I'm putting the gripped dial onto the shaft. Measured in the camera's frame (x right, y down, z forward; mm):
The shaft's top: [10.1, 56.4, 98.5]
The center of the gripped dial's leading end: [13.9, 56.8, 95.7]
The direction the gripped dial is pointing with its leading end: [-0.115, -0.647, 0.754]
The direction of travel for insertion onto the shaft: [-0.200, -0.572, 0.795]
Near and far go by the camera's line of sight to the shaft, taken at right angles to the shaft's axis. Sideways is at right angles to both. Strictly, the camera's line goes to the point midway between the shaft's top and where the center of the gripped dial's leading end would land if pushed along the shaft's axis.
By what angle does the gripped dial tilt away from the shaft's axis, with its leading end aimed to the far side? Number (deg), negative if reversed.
-3.8
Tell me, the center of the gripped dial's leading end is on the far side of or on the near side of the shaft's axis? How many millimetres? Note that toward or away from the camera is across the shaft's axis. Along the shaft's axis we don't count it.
near side, 0.7 mm
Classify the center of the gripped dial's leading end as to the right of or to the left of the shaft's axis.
right
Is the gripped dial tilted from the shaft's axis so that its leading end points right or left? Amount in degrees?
right, 5.8 deg
